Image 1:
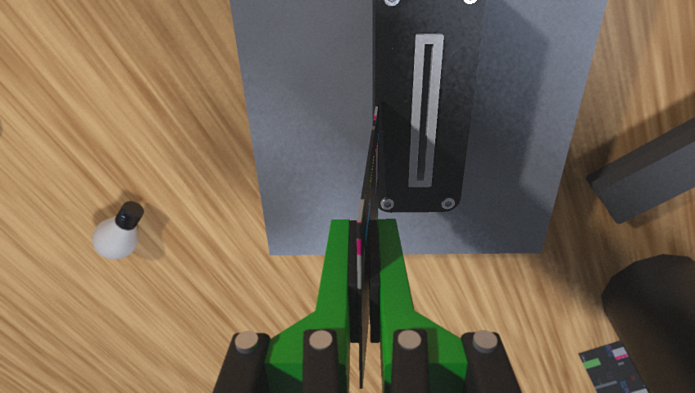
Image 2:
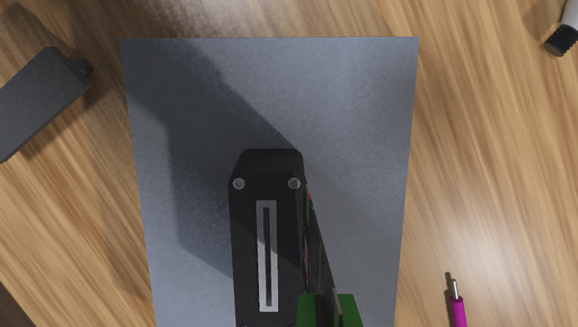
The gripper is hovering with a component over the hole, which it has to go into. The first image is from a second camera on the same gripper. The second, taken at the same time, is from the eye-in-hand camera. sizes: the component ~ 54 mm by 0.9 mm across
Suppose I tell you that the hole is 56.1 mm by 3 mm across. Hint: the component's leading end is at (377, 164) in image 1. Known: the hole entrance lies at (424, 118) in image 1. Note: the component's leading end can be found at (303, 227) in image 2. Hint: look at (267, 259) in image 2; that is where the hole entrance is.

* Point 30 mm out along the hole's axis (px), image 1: (434, 157)
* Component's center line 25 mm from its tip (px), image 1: (373, 194)
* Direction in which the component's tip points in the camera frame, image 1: [0.10, -0.49, 0.86]
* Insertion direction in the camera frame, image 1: [0.02, -0.56, 0.83]
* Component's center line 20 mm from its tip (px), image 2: (308, 252)
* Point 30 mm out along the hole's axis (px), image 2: (263, 296)
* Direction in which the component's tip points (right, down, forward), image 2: [-0.07, -0.38, 0.92]
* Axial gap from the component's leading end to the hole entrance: 2.4 mm
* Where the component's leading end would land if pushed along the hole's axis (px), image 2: (303, 225)
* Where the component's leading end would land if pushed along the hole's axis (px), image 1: (377, 161)
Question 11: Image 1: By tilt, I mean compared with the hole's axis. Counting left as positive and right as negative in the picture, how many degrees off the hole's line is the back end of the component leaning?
4°
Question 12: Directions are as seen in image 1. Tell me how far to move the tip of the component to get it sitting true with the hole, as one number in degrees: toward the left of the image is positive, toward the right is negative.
4°
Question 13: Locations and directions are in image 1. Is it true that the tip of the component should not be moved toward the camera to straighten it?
No
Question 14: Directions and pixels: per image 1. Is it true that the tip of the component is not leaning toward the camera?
Yes
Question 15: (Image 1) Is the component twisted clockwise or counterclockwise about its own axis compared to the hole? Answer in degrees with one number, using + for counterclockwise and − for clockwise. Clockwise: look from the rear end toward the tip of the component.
0
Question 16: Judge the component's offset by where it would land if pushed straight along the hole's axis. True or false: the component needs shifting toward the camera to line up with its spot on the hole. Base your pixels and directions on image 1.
True
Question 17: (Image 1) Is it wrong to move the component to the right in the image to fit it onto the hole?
No
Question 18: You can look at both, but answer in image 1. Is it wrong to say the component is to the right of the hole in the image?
Yes
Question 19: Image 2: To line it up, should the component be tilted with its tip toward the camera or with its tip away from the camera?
Tilt it 5° with its tip away from the camera.
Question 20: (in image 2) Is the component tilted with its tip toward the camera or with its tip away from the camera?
It's tilted 5° with its tip toward the camera.
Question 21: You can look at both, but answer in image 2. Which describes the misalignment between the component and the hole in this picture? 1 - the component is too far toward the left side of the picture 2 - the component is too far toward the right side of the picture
2
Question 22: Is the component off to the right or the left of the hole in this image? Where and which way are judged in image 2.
The right
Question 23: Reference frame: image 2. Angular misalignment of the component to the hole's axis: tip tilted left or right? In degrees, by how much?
5 degrees left
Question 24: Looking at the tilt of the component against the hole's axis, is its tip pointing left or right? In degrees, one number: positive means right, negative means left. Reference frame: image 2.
-5
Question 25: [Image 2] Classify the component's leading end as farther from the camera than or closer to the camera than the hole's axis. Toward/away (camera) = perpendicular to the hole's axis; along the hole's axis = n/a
Closer
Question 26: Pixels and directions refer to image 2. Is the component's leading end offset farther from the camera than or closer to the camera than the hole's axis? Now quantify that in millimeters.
19.3 mm closer
